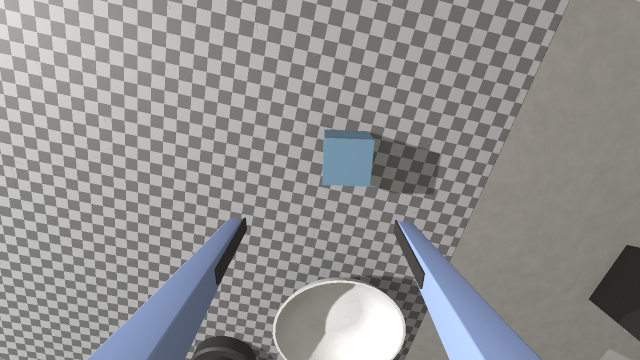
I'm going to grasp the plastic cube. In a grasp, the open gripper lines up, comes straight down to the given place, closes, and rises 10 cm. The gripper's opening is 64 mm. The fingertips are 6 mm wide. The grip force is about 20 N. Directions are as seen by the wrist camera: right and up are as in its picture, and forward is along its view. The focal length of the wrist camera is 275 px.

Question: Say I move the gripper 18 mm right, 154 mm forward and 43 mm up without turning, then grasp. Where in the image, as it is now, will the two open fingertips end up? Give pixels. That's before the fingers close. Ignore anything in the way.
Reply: [305, 155] and [370, 156]

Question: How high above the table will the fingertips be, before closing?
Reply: 19 mm

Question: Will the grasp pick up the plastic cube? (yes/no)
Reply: yes

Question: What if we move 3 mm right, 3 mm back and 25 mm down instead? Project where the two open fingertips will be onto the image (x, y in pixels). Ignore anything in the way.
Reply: [251, 283] and [403, 286]

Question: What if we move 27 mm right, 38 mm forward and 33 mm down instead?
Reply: [311, 271] and [423, 273]

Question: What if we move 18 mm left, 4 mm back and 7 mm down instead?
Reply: [201, 240] and [354, 243]

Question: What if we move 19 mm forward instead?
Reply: [256, 217] and [383, 219]
